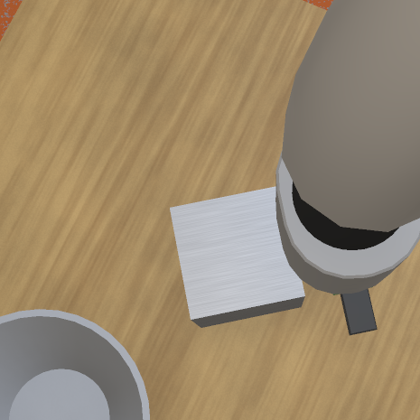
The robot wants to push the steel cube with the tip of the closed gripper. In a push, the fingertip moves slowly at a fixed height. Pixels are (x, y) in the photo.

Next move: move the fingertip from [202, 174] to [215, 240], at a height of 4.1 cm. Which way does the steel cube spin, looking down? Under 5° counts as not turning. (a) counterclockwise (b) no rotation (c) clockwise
a
